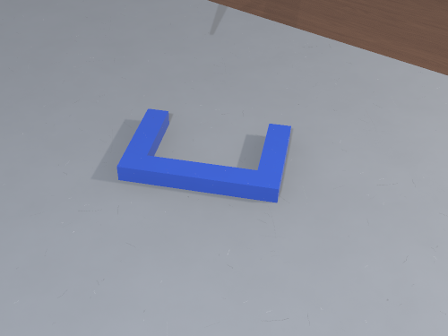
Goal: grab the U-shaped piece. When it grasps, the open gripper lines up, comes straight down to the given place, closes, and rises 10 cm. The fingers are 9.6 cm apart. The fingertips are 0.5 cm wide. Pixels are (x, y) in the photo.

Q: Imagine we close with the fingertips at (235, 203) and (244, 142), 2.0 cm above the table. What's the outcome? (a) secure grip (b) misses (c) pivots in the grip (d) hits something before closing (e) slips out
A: b
